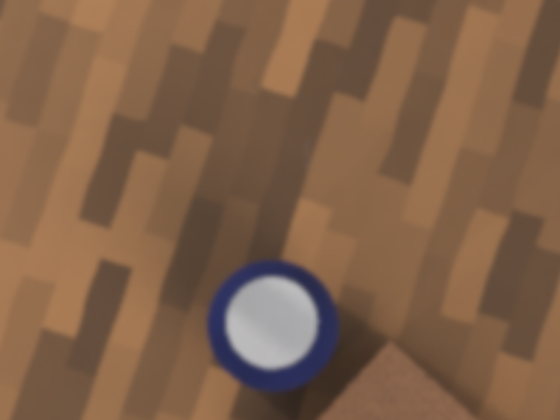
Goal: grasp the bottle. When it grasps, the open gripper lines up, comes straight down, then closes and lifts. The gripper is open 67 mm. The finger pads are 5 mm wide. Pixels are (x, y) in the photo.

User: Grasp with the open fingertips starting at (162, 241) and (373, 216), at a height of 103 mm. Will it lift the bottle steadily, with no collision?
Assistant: No
